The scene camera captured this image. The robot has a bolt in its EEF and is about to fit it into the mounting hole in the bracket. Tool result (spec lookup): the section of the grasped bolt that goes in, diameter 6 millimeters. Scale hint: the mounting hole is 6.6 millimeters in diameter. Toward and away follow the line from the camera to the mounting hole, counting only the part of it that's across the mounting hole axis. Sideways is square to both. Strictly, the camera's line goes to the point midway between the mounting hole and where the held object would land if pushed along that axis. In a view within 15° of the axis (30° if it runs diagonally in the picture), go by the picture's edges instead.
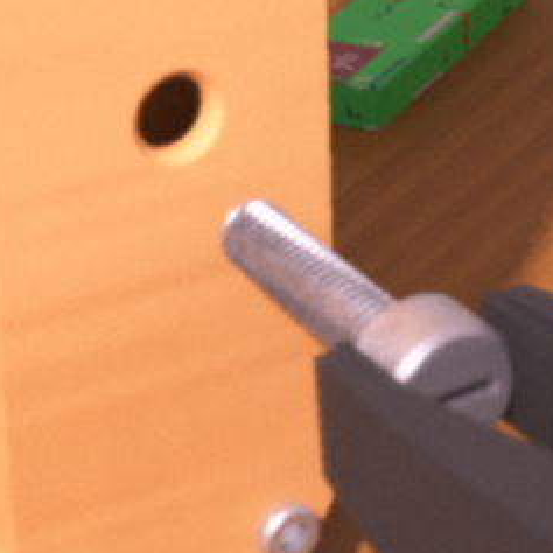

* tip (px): x=249, y=231
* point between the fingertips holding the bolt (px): x=416, y=373
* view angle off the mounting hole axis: 35°
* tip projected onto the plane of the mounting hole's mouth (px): x=231, y=217

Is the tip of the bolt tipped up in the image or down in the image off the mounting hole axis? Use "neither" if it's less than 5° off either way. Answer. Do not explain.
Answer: neither
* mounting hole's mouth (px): x=178, y=118
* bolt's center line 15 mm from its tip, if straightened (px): x=346, y=305

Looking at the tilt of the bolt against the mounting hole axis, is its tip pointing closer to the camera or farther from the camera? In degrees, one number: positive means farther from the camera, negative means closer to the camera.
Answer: -2

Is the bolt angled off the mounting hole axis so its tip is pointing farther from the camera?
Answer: no
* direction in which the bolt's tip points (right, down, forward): [-0.47, -0.36, 0.81]
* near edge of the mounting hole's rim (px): x=151, y=97

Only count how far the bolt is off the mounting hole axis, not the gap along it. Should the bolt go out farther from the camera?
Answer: No
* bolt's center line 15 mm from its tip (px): x=348, y=312
